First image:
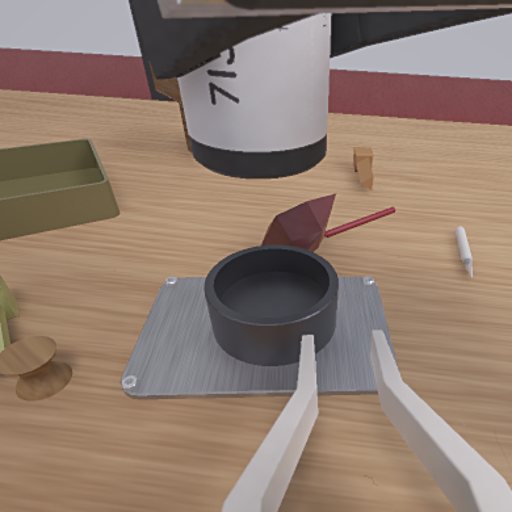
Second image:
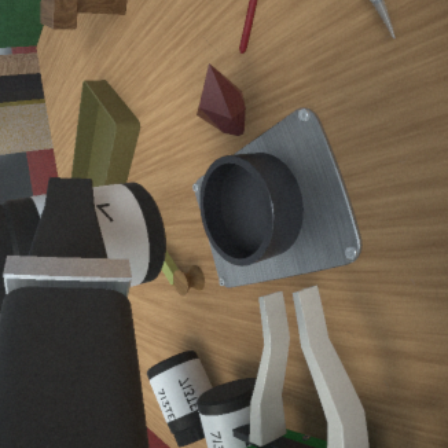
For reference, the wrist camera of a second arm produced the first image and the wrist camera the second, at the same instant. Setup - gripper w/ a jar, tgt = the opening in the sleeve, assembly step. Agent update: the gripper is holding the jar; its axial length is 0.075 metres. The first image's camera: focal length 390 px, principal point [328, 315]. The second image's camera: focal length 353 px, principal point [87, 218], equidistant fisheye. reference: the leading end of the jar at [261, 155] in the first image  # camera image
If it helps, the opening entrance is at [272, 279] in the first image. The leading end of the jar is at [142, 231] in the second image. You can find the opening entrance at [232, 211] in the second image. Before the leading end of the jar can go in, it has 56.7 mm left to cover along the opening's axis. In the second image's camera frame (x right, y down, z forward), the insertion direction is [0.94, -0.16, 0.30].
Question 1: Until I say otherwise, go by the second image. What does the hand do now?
It's lined up and straight, so push it straight in.
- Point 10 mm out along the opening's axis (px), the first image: [271, 261]
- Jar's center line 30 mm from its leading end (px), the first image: [253, 57]
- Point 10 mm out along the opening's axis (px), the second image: [218, 214]
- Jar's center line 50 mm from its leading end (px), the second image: [38, 251]
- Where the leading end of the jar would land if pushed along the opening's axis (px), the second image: [231, 213]
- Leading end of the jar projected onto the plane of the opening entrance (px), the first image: [270, 280]
